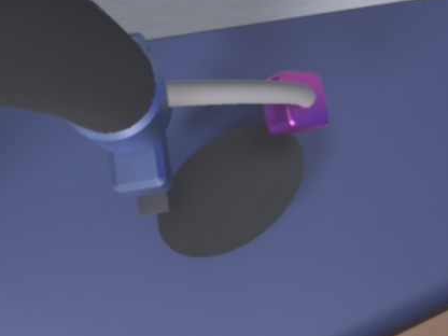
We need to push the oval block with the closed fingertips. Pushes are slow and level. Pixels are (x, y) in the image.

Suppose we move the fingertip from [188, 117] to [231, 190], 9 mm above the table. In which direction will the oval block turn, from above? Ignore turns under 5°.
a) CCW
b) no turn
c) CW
b
